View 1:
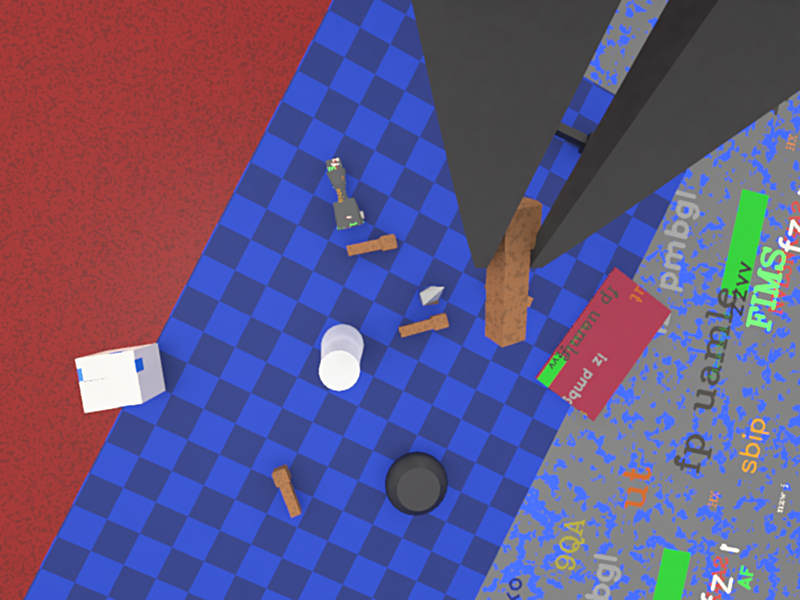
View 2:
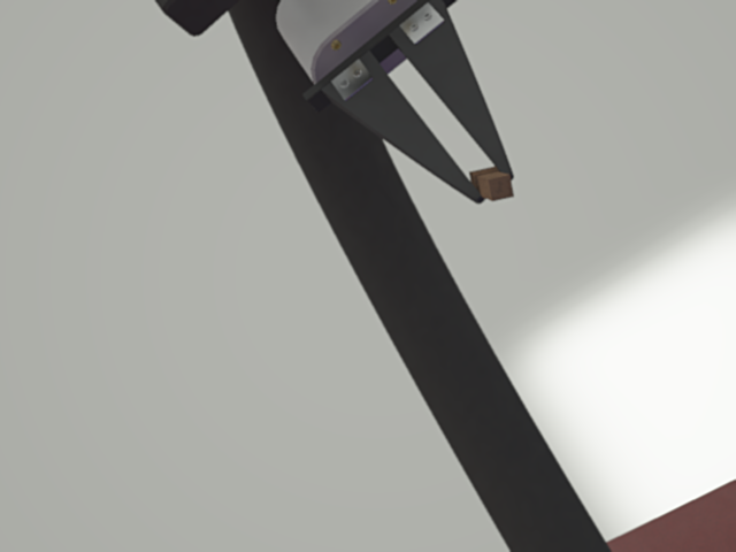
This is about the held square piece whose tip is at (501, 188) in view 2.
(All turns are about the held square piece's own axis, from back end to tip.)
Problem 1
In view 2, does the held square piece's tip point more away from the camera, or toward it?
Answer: Toward
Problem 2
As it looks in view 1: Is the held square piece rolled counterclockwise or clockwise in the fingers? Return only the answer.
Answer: Counterclockwise
